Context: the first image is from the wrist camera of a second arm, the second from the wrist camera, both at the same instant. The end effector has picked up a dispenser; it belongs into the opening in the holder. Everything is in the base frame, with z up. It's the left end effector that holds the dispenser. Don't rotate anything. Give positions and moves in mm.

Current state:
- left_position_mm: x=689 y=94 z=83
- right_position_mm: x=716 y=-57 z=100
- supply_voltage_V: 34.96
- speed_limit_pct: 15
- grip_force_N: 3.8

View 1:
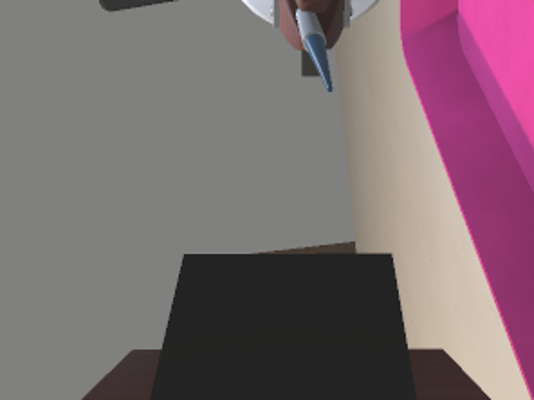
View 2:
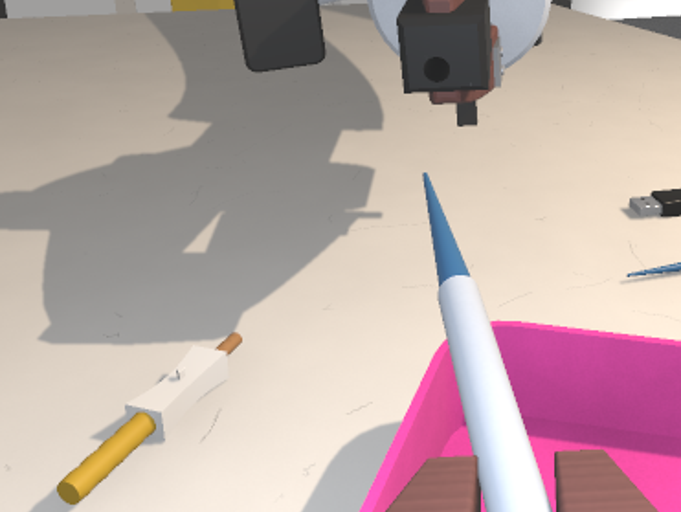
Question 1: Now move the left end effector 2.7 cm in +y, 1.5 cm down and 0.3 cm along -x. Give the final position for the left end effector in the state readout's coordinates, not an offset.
x=686 y=121 z=68
